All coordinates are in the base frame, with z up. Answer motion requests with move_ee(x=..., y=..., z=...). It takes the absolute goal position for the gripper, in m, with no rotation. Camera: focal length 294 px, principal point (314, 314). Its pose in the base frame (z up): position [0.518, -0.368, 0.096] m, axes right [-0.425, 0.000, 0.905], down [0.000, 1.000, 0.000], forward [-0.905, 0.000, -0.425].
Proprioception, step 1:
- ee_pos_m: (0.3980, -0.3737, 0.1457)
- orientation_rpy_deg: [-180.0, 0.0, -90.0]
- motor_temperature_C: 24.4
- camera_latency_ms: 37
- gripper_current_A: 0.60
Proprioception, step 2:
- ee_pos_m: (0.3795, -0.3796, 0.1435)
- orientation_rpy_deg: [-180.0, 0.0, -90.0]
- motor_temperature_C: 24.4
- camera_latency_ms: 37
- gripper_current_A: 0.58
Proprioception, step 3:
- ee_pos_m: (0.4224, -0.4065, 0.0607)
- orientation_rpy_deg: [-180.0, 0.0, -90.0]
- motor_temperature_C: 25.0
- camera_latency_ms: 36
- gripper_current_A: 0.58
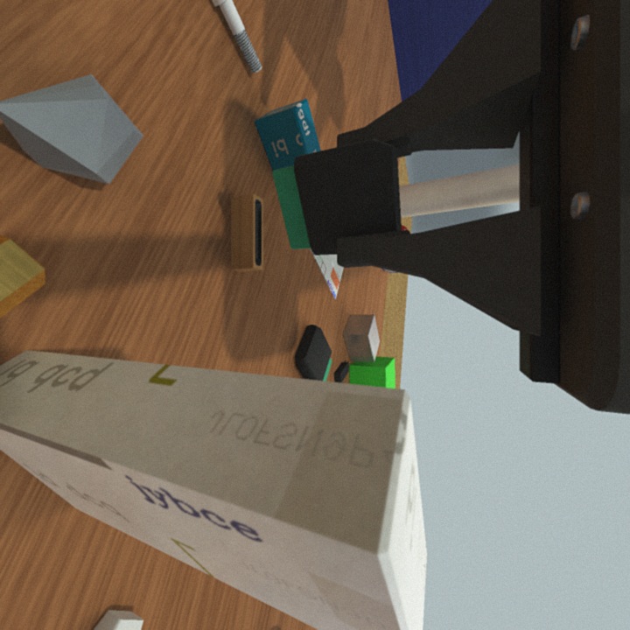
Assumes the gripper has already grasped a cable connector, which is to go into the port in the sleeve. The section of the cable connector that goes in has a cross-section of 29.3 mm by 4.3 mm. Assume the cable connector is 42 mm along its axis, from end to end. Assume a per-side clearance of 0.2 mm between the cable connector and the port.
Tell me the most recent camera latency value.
36 ms

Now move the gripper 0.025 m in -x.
move_ee(x=0.3974, y=-0.4065, z=0.0607)
